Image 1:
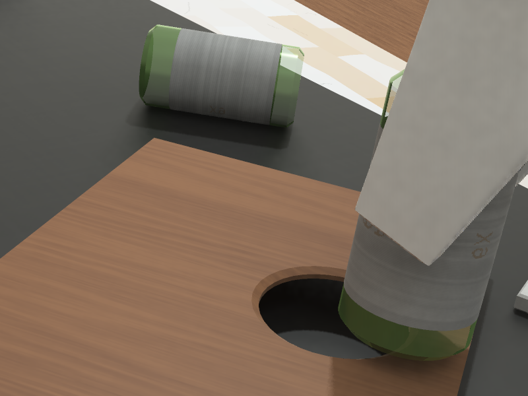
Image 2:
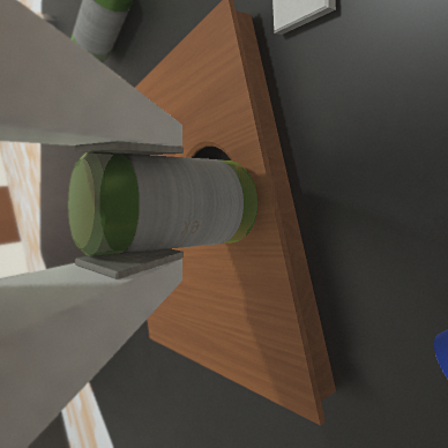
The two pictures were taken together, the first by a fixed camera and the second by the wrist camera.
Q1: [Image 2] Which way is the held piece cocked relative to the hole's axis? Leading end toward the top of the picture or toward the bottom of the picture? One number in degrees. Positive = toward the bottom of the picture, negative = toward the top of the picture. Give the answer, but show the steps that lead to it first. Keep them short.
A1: Leading end at (230, 201)
50 mm back along its center line: (85, 202)
If it were straight, that would be at (86, 221)
The difference has a component of 18.6 px toward the top of the picture
At about 3.87 px/mm, that's 18.6 / 3.87 = 4.8 mm
Its tail end leans asin(4.8 / 50) = 6° that way, so its leading end points toward the bottom of the picture
Answer: 6
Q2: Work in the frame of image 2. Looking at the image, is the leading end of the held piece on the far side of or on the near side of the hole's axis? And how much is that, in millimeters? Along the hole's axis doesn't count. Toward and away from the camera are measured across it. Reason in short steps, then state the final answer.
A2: Image 2: leading end at (230, 201), hole at (206, 188)
Image 1: leading end at (402, 330), hole at (335, 309)
Let g be the gap along the axis, d the offset away from image 2's camera, and s the offset downward in image 2
s ≈ 5.6 mm
In image 2 it looks -7.2 mm out along the axis: 0.77 g + 0.63 d - 0.02 s = -7.2
In image 1 it looks 13.9 mm across the axis (right is positive): -0.98 d - 0.22 s = 13.9
Solving: g = 3.4 mm, d = -15.4 mm
Answer: 15.4 mm to the near side
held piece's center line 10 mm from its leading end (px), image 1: (413, 286)
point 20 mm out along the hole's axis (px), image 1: (351, 226)
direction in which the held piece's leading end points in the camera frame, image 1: [-0.17, 0.92, 0.35]
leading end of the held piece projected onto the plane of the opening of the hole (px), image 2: (238, 200)
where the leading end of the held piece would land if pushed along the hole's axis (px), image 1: (398, 345)
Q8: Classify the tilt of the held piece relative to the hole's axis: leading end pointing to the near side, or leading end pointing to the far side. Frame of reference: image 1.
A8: near side
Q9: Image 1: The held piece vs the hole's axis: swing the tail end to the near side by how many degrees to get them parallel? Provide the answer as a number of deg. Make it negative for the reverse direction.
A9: 5
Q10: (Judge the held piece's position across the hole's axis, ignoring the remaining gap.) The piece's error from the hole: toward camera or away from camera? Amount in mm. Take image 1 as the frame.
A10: Toward camera, 8.3 mm.
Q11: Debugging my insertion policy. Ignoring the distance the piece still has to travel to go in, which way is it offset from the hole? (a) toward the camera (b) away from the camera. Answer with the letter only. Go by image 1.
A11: a
